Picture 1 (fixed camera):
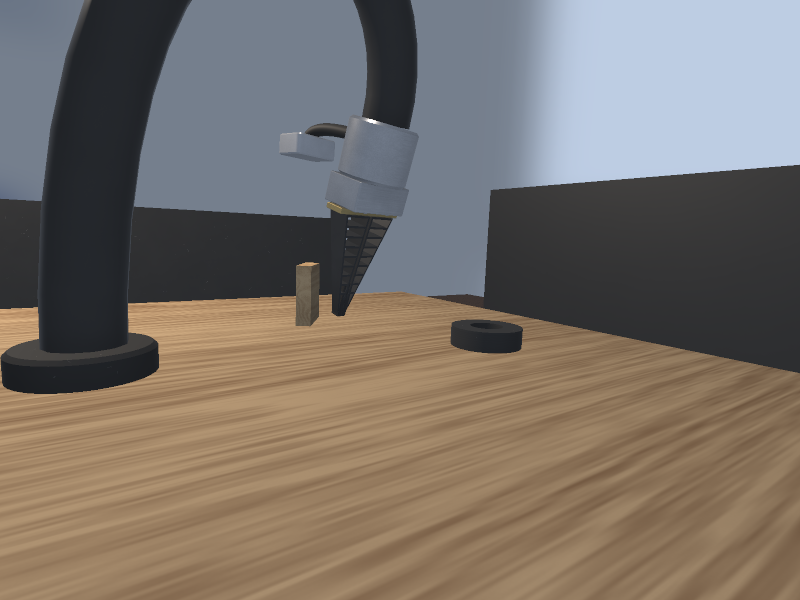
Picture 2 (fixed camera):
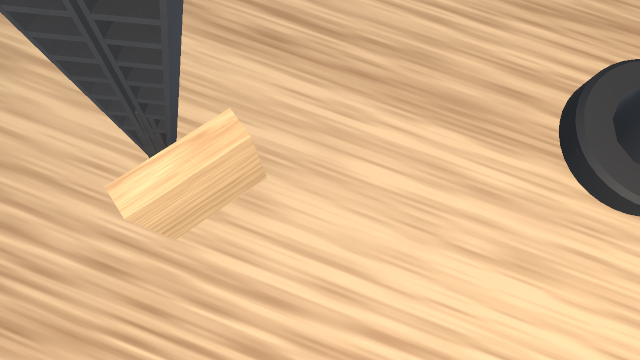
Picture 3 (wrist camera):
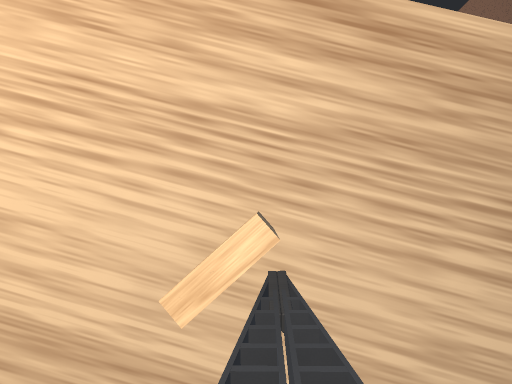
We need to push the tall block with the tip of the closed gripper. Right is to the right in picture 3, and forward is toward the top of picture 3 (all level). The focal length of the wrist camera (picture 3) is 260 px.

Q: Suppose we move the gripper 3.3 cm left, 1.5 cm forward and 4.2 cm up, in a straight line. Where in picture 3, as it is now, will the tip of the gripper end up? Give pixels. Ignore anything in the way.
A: (218, 271)

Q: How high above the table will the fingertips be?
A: 5.0 cm

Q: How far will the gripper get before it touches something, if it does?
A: About 3.1 cm
